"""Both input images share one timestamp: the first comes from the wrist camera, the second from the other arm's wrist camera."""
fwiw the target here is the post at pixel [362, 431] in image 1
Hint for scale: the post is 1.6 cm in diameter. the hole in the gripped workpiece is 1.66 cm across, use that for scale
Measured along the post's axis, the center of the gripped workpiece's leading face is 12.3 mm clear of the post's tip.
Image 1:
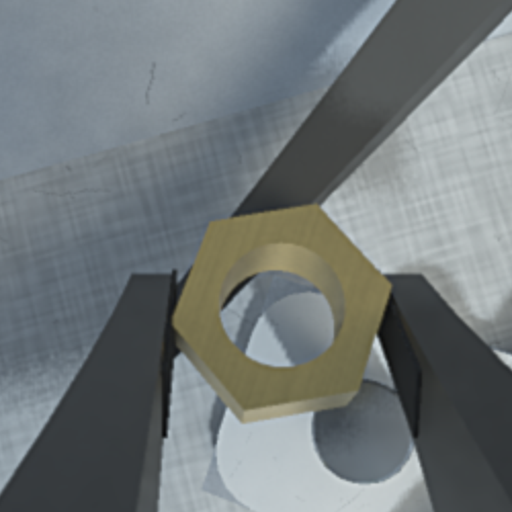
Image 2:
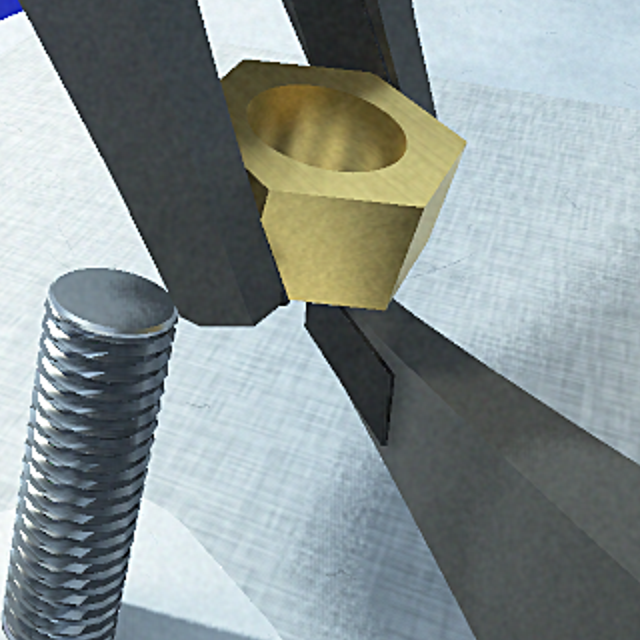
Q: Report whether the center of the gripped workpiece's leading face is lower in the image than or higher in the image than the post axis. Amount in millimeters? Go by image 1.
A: higher, 14.9 mm
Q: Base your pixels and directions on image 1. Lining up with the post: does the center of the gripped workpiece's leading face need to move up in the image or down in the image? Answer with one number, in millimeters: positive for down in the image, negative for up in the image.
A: 14.9
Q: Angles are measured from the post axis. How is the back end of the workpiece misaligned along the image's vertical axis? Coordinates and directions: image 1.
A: Tilted up
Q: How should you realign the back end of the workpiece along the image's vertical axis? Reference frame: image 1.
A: Tilt it down
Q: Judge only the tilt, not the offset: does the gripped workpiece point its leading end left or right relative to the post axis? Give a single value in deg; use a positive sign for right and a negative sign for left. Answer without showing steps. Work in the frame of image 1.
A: -10
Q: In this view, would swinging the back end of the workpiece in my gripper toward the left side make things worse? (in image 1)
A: No
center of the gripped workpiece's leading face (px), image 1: x=276, y=326
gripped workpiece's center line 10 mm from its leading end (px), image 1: x=280, y=310
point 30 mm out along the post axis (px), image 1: x=351, y=435
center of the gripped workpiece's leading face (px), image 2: x=295, y=227
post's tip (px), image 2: x=113, y=297
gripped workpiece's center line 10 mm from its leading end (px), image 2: x=317, y=154
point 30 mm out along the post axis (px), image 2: x=155, y=52
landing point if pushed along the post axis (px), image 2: x=272, y=322
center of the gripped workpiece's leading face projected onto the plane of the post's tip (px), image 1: x=286, y=332
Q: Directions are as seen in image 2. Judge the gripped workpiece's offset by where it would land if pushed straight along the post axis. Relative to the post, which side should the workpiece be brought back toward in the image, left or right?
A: Left
